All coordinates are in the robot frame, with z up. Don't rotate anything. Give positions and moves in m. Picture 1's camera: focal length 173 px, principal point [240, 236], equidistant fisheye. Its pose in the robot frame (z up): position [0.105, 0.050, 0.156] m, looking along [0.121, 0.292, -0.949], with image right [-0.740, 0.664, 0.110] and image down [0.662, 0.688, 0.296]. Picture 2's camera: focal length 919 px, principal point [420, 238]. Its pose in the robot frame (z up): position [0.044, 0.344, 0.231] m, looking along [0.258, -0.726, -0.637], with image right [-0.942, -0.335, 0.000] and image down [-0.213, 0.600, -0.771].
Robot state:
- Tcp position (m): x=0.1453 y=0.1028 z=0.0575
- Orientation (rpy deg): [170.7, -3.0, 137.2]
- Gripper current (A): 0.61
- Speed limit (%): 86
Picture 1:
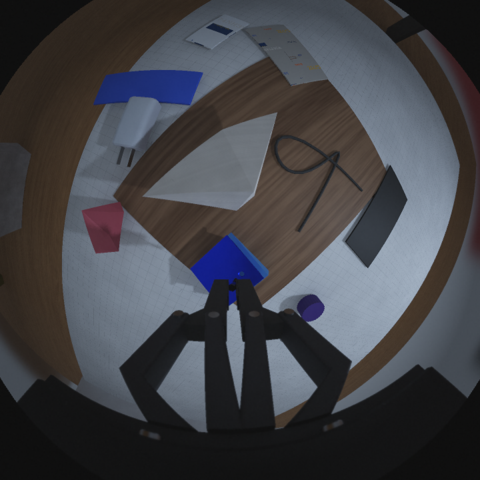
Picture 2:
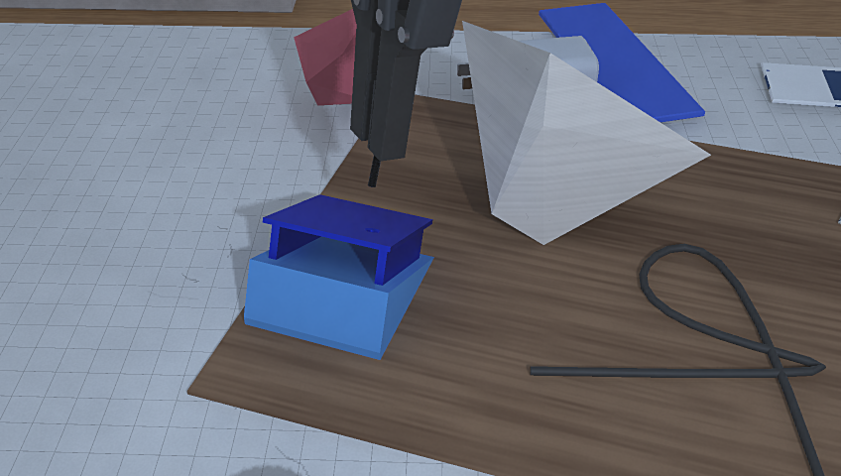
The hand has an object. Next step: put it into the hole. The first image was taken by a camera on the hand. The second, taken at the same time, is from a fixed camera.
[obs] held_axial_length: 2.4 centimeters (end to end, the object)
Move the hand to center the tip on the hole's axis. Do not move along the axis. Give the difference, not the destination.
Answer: x=-0.0024 y=-0.0002 z=-0.0001

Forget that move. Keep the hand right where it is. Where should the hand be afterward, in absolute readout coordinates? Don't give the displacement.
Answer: x=0.1453 y=0.1028 z=0.0575
